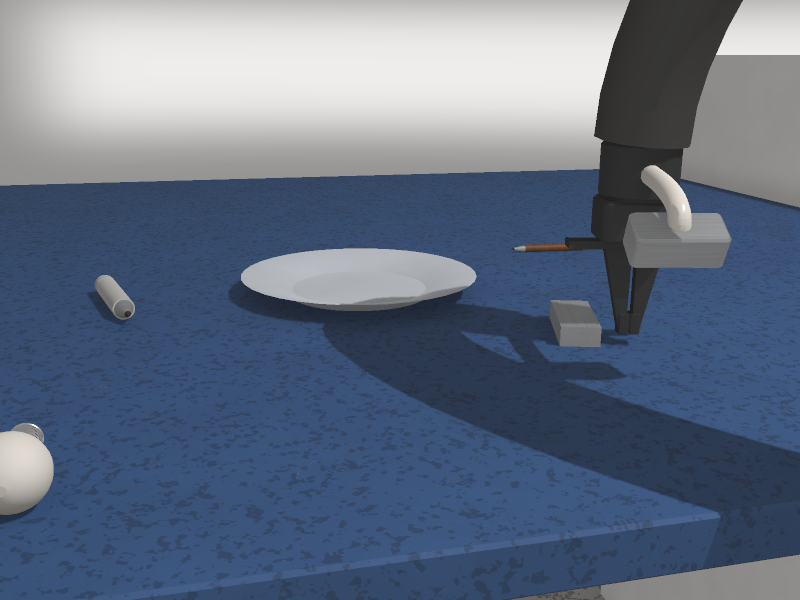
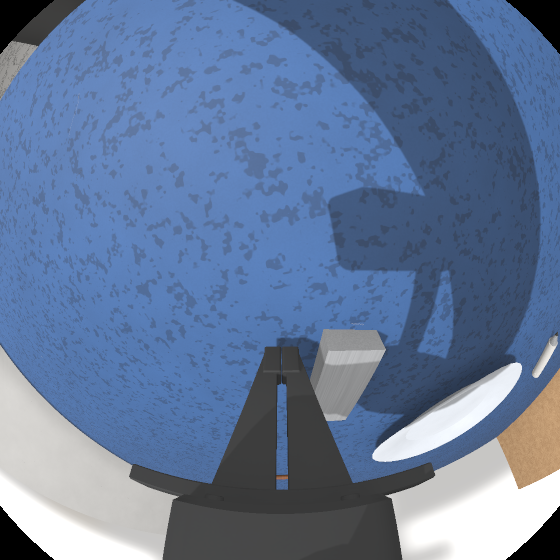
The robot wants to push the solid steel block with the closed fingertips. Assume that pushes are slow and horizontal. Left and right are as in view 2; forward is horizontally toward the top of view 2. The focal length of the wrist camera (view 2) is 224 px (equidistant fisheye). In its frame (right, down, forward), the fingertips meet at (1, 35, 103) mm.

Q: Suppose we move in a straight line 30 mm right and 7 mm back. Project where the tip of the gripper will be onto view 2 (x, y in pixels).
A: (339, 361)

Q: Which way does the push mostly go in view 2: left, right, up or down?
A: right

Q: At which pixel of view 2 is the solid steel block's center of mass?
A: (337, 383)

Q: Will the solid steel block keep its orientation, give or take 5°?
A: No
